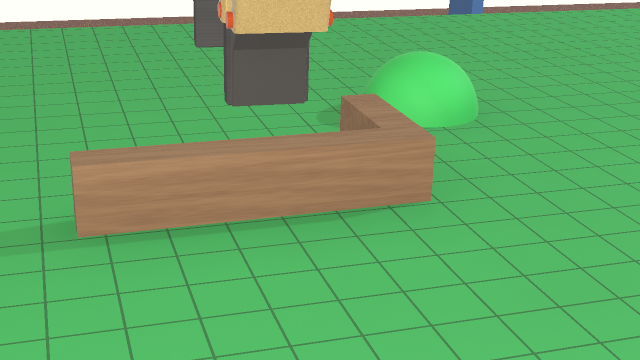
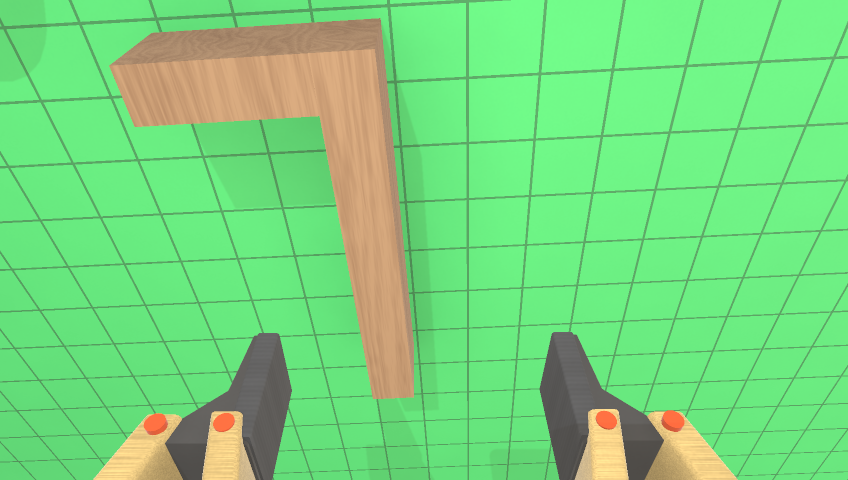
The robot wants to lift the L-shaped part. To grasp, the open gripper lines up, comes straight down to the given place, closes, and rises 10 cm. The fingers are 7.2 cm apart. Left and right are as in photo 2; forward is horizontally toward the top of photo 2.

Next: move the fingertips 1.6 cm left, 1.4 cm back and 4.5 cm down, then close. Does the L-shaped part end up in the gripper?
Yes.
